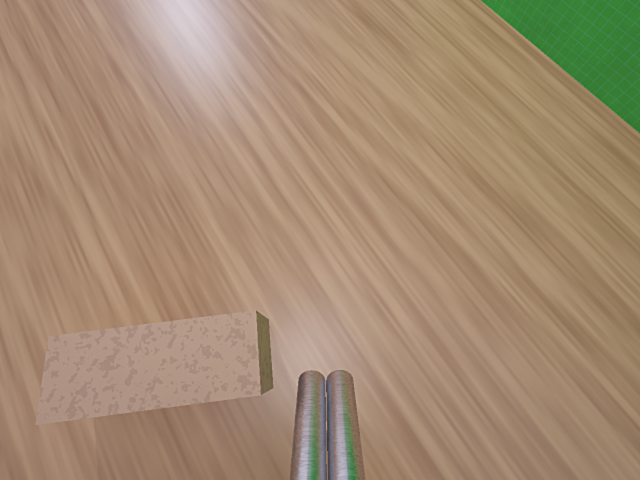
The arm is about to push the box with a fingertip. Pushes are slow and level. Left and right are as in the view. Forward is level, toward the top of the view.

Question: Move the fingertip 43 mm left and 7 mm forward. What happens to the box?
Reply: It slides along with almost no turn.

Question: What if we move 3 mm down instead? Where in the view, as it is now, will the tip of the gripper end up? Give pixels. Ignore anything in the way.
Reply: (325, 382)

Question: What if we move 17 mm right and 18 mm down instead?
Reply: (367, 379)

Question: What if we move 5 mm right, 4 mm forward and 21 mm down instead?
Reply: (337, 369)

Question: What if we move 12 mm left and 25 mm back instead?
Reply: (290, 464)

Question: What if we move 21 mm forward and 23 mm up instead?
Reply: (325, 313)
